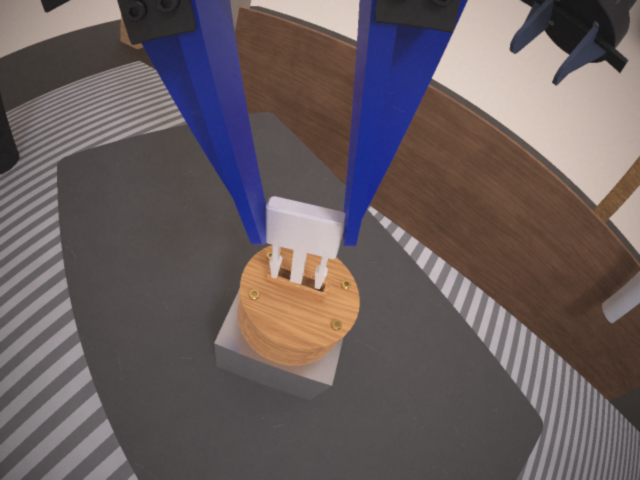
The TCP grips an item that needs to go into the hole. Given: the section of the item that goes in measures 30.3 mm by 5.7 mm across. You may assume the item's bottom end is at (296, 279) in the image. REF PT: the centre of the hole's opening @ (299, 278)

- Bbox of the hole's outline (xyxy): [271, 265, 325, 292]
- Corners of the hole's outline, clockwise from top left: (275, 265), (325, 284), (323, 292), (271, 273)
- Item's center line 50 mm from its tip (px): (306, 213)
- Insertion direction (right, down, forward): [-0.27, 0.62, 0.74]
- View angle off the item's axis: 34.1°
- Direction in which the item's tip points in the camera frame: [-0.14, 0.66, 0.74]
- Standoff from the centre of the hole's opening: 4 mm
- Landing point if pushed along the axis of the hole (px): (295, 282)

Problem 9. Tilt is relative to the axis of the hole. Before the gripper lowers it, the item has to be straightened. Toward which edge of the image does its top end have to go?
Right

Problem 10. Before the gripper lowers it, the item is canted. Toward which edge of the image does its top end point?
Left

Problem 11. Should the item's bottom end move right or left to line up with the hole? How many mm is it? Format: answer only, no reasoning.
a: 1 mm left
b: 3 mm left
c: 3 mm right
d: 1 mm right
d

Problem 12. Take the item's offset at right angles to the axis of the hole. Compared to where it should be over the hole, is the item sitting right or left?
left

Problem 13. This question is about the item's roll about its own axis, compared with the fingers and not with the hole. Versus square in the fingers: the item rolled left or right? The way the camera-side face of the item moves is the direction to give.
Left

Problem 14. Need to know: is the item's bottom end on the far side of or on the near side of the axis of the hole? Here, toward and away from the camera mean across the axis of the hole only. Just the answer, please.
Near side

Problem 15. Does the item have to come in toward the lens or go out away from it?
out

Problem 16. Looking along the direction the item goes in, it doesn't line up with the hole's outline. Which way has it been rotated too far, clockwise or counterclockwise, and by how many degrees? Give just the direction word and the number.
counterclockwise 3.1
